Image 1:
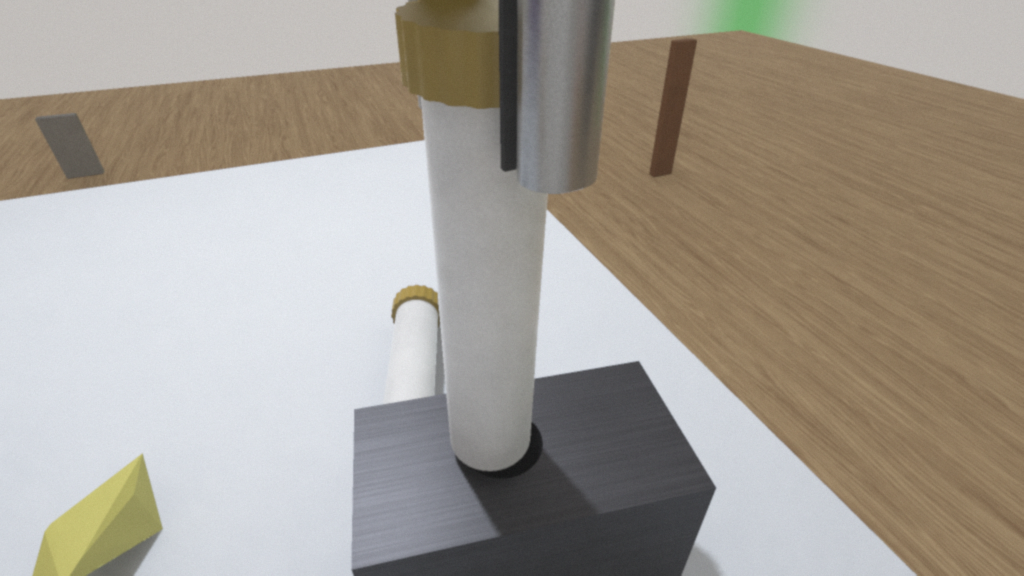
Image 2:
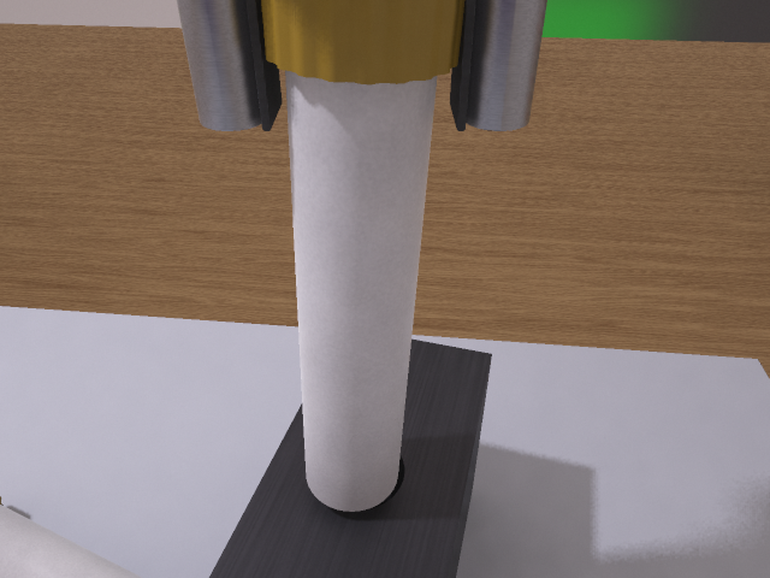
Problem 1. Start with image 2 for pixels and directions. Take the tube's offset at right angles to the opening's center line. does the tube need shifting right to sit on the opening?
yes
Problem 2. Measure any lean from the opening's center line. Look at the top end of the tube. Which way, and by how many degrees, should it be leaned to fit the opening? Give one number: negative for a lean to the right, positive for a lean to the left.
+3°
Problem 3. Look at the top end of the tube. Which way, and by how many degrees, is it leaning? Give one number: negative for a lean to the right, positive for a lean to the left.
-3°
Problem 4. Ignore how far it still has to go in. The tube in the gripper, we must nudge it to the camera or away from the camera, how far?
Away from the camera, 3 mm.
